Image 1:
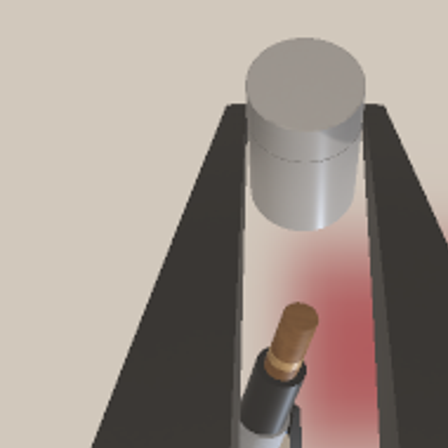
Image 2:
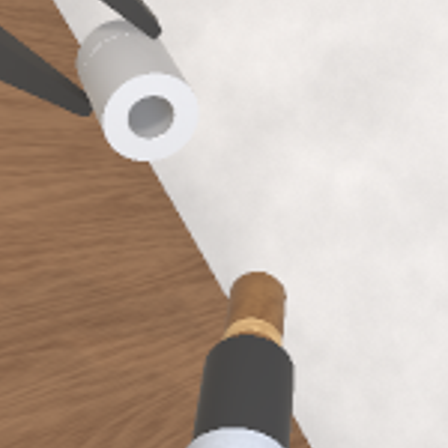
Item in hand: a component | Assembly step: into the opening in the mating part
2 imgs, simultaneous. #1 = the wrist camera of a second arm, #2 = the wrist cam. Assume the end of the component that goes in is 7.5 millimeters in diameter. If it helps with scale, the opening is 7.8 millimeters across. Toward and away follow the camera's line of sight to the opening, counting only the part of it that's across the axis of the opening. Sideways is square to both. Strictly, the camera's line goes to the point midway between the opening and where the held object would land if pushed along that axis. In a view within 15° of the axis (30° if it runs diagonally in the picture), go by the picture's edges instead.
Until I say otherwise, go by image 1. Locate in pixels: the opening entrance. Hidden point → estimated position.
(302, 186)
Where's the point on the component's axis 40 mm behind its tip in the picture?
(258, 424)
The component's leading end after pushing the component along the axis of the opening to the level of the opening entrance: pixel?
(306, 169)
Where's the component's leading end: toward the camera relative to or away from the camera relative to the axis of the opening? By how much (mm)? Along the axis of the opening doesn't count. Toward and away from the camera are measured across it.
Away, 3.1 mm
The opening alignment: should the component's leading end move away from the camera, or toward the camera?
Toward
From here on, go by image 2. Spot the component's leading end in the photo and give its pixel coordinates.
(258, 293)
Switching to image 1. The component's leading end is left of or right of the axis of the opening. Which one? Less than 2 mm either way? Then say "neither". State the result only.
neither
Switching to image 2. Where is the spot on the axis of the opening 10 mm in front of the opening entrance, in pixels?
(165, 144)
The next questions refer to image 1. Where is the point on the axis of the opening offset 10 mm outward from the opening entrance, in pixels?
(301, 219)
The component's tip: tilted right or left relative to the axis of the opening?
Right
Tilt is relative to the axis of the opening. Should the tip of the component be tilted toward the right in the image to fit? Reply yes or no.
no
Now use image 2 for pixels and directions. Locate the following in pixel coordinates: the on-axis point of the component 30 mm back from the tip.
(241, 439)
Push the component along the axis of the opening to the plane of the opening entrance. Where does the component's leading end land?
(167, 124)
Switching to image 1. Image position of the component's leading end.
(301, 315)
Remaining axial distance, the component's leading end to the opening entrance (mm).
52.8 mm
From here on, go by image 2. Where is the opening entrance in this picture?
(151, 117)
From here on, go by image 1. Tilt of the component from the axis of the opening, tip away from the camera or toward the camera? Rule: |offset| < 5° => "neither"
Away
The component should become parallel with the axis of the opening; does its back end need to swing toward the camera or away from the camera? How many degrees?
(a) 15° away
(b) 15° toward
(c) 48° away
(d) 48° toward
a
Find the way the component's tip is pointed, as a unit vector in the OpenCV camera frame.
[0.24, -0.73, -0.64]
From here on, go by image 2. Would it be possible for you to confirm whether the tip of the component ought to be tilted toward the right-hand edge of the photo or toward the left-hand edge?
It ought to be tilted toward the left-hand edge.
